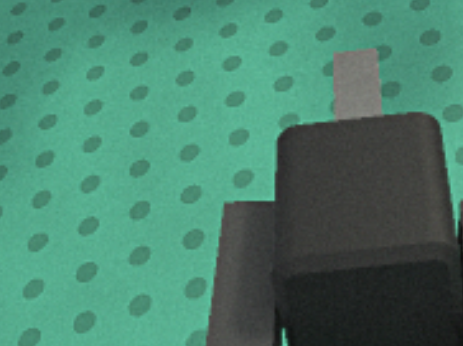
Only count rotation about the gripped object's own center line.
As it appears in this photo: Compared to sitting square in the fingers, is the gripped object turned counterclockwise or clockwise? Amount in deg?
counterclockwise, 6 degrees
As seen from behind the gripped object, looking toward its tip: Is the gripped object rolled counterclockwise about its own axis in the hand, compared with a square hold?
yes
